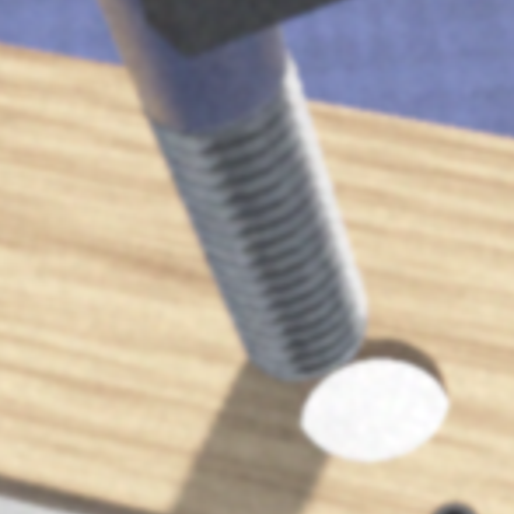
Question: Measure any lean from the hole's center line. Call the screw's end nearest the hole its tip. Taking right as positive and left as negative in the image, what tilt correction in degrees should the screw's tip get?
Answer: -5°
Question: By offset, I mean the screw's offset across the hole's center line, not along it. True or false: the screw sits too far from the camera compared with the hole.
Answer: True
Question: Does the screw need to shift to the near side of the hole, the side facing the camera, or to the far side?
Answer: near
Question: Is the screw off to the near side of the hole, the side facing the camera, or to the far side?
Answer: far
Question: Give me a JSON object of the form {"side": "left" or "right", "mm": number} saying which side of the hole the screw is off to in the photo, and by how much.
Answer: {"side": "left", "mm": 4.8}
